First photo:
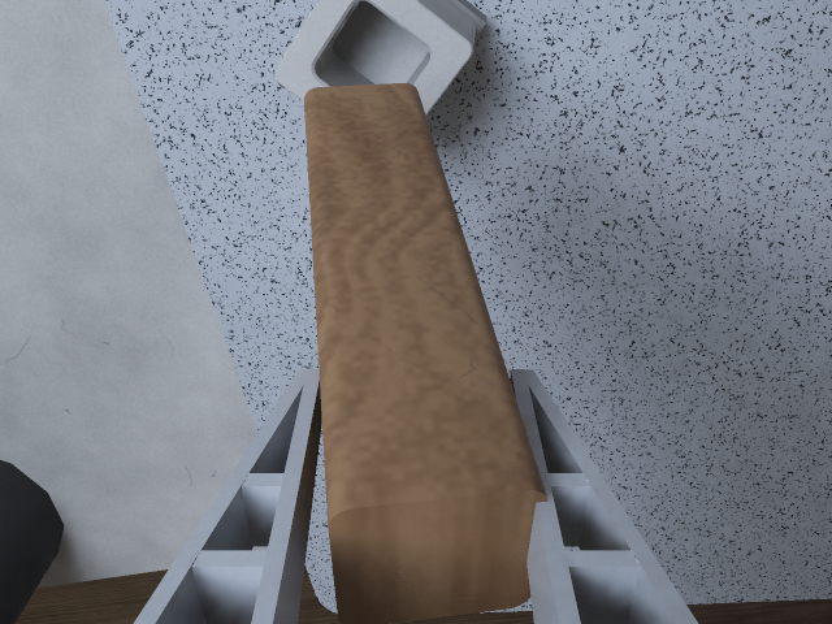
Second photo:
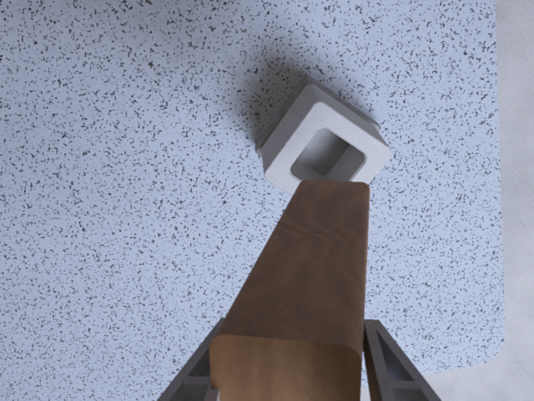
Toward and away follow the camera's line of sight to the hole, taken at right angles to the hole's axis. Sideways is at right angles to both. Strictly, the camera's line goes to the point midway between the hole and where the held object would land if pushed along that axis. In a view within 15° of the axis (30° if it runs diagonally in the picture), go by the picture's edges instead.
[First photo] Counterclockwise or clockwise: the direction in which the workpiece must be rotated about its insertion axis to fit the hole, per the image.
clockwise

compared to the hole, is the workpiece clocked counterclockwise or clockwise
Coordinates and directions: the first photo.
counterclockwise

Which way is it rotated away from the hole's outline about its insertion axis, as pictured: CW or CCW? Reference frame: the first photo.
CCW

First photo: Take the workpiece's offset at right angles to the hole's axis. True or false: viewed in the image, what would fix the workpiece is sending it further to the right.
False

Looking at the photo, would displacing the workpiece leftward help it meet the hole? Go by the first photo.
Yes

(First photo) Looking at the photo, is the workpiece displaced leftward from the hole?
No

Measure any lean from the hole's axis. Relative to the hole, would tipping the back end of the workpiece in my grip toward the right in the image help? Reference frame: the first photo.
No

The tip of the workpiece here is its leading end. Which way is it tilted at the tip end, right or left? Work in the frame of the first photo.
left

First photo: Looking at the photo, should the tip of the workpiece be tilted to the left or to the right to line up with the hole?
To the right.
